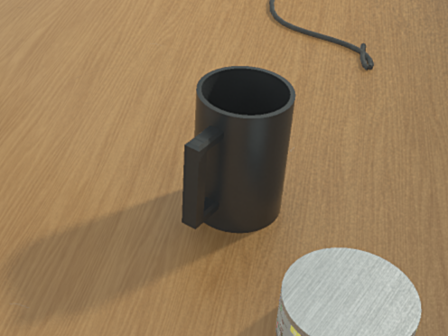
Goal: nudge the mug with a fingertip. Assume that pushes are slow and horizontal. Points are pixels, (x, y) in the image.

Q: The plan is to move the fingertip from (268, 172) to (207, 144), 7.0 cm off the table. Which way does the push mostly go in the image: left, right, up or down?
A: left

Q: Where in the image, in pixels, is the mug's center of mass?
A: (235, 160)

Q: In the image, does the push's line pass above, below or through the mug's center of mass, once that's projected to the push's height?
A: Below it

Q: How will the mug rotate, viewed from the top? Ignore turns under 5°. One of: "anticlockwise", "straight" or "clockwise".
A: clockwise
